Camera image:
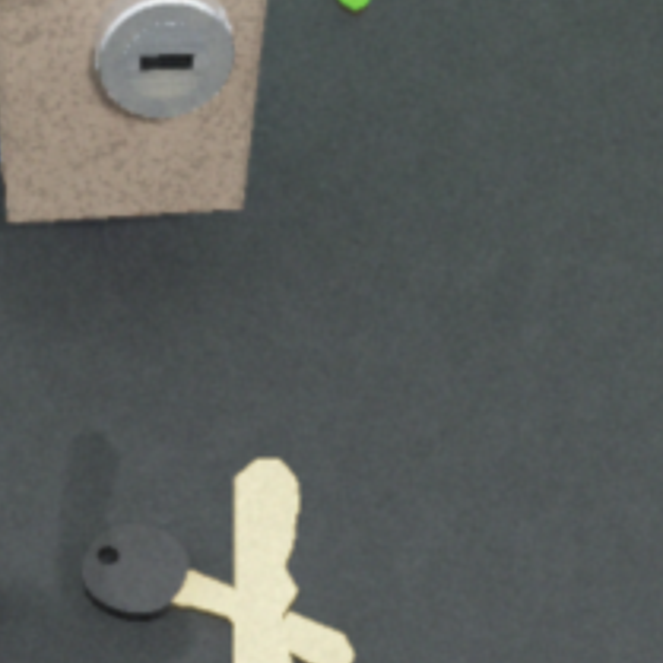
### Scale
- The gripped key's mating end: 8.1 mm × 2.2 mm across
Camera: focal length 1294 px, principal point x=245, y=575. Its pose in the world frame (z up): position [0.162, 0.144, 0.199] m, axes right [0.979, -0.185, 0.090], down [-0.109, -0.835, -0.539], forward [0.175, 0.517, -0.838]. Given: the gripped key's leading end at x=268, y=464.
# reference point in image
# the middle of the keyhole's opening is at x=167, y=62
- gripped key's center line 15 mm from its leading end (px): x=269, y=563
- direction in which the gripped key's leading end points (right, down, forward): [0.00, -0.84, 0.54]
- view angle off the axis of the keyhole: 37.0°
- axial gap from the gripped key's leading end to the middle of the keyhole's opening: 83 mm
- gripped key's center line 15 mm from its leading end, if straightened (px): x=292, y=562
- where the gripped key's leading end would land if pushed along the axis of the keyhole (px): x=167, y=56
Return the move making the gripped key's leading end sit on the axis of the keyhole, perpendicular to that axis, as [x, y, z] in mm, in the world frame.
[-0.1, 0.0, -1.1]
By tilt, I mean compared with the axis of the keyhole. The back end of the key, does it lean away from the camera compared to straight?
No
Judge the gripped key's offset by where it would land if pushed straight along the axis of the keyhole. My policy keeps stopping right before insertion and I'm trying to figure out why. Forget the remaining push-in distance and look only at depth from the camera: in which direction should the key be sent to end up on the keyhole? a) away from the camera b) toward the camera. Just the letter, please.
a
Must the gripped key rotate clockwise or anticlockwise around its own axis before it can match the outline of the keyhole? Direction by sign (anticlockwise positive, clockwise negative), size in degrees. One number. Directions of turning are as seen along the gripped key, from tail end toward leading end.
-5.2
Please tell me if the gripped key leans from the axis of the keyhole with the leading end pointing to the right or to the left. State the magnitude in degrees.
right, 10.4°
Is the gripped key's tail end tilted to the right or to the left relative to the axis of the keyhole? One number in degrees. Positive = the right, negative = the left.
-10.4
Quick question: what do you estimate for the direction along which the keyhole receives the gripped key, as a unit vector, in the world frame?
[0.00, 1.00, 0.00]
